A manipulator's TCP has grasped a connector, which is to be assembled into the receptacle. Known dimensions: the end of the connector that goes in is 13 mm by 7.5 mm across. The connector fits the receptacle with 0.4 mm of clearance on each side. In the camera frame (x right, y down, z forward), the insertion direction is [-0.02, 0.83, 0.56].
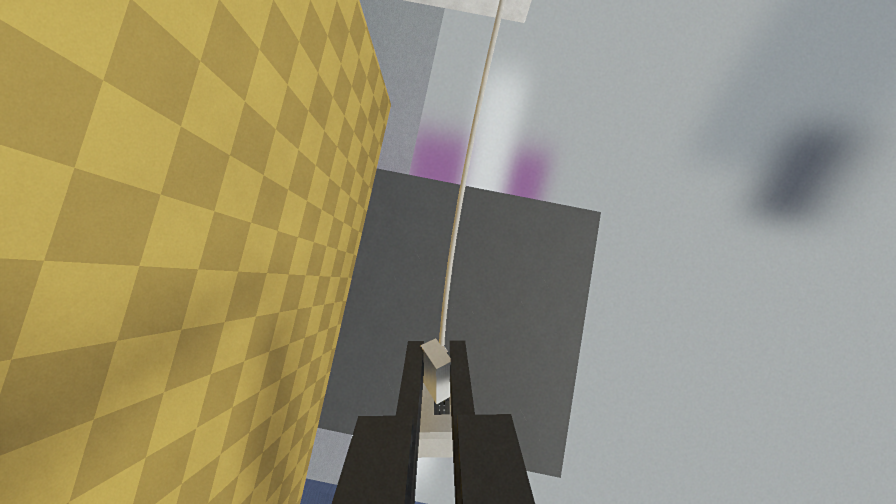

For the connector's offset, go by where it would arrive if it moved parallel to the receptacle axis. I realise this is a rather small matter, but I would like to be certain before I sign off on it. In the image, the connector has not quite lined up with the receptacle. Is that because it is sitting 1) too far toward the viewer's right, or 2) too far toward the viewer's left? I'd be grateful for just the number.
2
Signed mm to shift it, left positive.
-2.8 mm
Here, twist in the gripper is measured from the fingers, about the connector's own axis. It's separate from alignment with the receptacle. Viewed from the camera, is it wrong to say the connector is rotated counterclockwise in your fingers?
No
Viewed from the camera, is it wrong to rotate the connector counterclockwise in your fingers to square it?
Yes
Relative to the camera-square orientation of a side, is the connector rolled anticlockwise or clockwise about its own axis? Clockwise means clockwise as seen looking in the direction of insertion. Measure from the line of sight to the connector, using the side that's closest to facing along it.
Anticlockwise
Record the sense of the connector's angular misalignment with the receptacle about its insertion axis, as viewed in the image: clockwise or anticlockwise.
anticlockwise
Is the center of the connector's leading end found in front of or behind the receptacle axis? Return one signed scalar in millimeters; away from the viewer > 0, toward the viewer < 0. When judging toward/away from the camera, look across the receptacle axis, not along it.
-0.1
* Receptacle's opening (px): (441,401)
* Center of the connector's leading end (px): (436,390)
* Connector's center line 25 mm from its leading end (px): (436,358)
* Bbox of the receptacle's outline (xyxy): [433, 389, 450, 414]
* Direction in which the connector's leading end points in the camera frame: [-0.02, 0.83, 0.56]
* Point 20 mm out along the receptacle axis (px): (442,378)
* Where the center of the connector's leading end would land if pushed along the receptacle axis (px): (436,401)
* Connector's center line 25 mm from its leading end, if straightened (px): (436,358)
